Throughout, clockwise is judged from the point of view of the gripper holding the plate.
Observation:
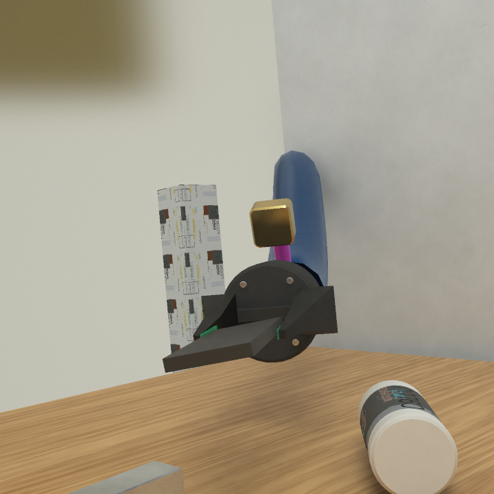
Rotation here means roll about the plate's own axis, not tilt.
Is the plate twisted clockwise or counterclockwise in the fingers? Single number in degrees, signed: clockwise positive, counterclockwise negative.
7
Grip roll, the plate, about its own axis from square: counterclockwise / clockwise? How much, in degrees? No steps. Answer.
Clockwise, 7°
